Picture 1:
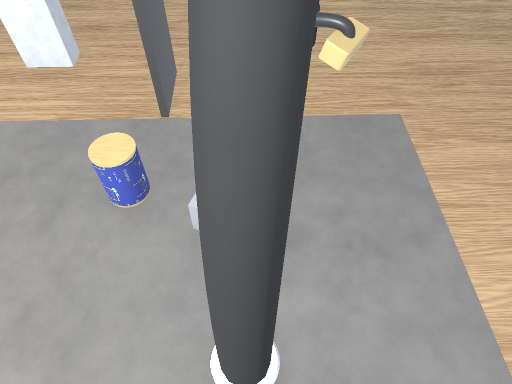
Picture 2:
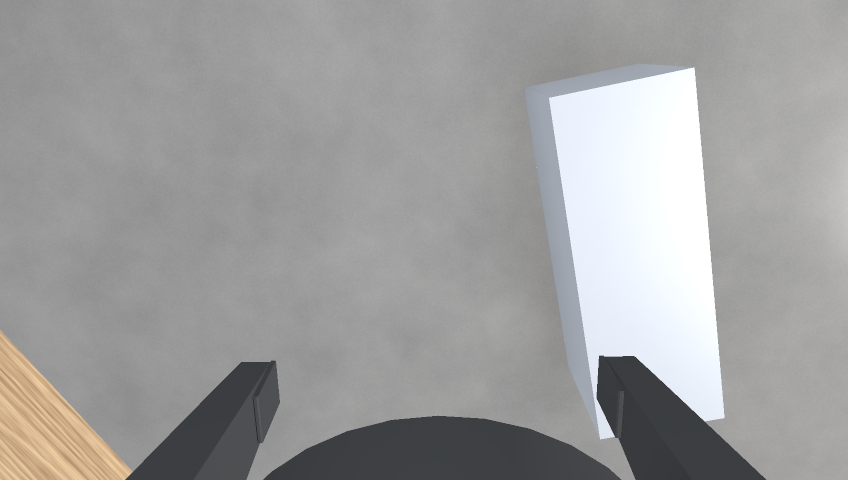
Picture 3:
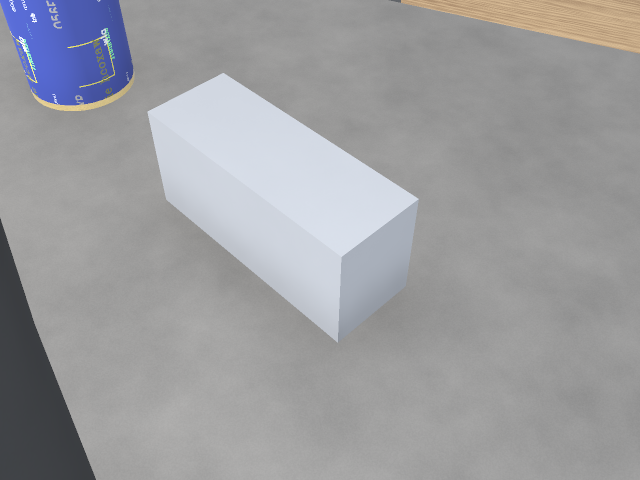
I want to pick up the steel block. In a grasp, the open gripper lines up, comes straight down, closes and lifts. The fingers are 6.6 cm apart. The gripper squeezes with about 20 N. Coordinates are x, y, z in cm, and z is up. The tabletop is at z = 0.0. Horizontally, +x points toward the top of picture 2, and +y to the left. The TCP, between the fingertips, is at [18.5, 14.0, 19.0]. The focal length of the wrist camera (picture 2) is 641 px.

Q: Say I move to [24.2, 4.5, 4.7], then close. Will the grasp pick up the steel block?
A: No

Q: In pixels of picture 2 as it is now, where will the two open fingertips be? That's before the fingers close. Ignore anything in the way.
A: [591, 72] and [761, 68]

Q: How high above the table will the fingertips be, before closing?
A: 4.7 cm

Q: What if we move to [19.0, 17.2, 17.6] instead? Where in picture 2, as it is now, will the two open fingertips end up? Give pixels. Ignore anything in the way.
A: [145, 331] and [438, 327]

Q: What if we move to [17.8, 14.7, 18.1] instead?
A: [256, 388] and [552, 383]

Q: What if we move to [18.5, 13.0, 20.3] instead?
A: [311, 417] and [664, 412]

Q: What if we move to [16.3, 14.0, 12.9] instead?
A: [327, 345] and [542, 342]

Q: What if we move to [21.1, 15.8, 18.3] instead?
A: [186, 250] and [506, 244]
